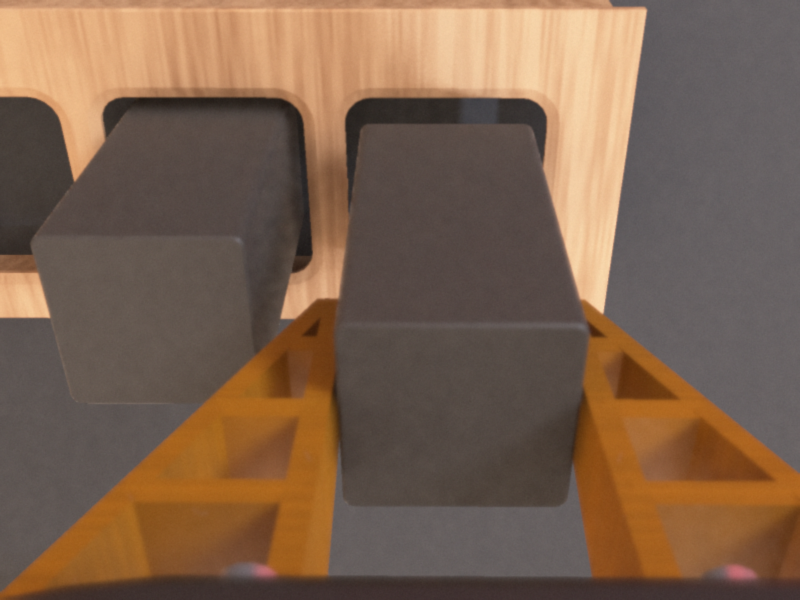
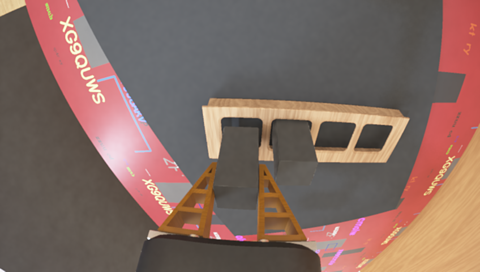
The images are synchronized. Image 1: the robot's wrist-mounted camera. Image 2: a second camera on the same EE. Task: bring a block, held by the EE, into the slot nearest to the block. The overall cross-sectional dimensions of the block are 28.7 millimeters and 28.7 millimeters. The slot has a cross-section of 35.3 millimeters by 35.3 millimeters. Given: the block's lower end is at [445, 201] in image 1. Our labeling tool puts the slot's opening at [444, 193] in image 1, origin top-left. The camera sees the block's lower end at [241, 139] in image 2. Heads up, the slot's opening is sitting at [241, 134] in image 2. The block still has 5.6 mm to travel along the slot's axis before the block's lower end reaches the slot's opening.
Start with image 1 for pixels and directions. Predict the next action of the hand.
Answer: It's lined up and straight, so slide it straight in.
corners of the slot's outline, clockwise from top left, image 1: [342, 99], [550, 99], [534, 277], [350, 276]
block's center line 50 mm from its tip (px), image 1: [455, 377]
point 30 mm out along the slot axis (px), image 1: [449, 280]
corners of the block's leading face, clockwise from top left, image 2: [223, 126], [259, 127], [257, 152], [225, 151]
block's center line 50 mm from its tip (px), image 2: [236, 188]
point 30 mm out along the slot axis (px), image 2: [239, 159]
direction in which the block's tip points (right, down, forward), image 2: [0.07, -0.66, 0.75]
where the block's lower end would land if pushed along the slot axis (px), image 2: [241, 135]
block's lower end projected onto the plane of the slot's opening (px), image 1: [444, 187]
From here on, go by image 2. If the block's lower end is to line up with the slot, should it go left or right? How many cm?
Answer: 0.0 cm
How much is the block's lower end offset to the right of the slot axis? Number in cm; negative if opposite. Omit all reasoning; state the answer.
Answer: 0.0
